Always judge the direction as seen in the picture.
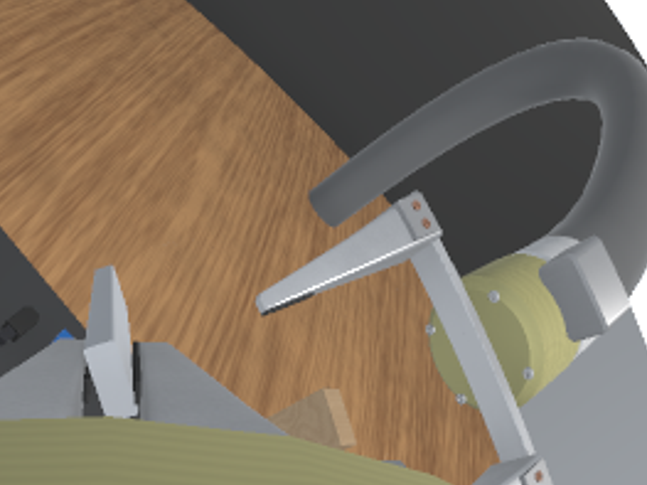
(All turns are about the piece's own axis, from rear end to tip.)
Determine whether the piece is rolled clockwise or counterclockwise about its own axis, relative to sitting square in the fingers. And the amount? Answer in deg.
Counterclockwise, 20 degrees
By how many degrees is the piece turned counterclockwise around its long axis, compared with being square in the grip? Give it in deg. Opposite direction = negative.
20
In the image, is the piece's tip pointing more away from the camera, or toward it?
Away
